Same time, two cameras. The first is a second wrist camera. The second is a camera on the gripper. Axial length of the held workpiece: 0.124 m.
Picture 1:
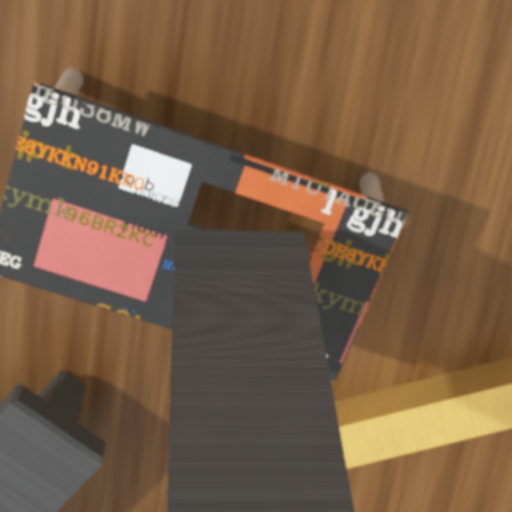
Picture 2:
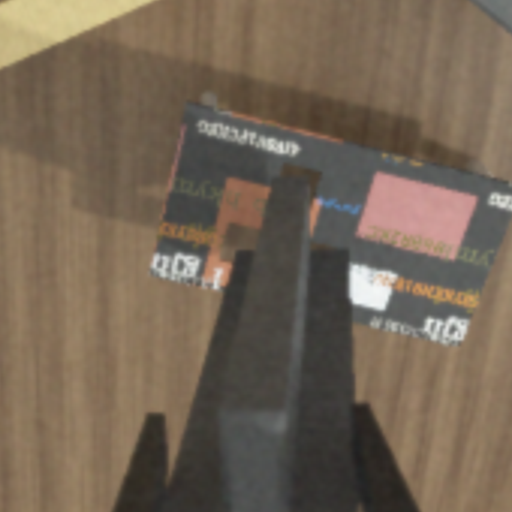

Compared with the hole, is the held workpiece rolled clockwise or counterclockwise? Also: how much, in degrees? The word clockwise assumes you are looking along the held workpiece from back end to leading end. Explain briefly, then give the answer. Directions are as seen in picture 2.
Across its leading end, its midline runs from (240, 232) to (344, 230)
Matched to the hole, that would run from (241, 217) to (342, 244)
So it's rolled about 17° counterclockwise
=> counterclockwise, 17°

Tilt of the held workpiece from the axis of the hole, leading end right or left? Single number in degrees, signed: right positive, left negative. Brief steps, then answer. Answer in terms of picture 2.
Leading end at (292, 231)
50 mm back along its center line: (282, 305)
If it were straight, that would be at (299, 319)
The difference has a component of 16.1 px left
At about 4.95 px/mm, that's 16.1 / 4.95 = 3.3 mm
Its back end leans asin(3.3 / 50) = 4° that way, so its leading end points right
=> 4

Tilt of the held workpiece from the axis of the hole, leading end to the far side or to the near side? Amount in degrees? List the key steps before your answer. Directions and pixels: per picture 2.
If it were straight, the held workpiece would be seen about 21° from end-on
It's seen about 17° from end-on
Its back end leans 21 - 17 = 4° to the near side, so its leading end points to the far side
=> far side, 4°

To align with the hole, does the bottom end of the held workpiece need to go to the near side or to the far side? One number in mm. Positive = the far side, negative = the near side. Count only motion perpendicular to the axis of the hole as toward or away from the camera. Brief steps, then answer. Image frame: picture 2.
Picture 2: leading end at (292, 231), hole at (287, 221)
Picture 1: leading end at (237, 285), hole at (243, 259)
Let g be the gap along the axis, d the offset away from picture 2's camera, and s the offset to the right in picture 2
s ≈ 1.1 mm
In picture 2 it looks 2.4 mm out along the axis: 0.35 g + 0.94 d - 0.01 s = 2.4
In picture 1 it looks 5.9 mm out along the axis: 0.41 g - 0.91 d + 0.07 s = 5.9
Solving: g = 10.9 mm, d = -1.5 mm
=> 1.5

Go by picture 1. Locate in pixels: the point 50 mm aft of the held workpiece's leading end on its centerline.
(246, 412)

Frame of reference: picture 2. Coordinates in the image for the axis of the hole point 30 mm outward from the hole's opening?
(290, 267)

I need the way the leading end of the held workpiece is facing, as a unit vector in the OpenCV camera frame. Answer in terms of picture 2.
[0.10, -0.44, 0.89]

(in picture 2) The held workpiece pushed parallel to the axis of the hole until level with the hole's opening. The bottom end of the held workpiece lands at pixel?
(290, 215)

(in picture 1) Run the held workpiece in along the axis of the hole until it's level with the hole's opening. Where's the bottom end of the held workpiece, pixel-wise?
(239, 265)

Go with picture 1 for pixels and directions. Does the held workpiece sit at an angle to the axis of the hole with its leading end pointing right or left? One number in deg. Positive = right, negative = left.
-4

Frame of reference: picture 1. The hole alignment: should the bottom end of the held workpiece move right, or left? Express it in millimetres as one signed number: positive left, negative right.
-0.9
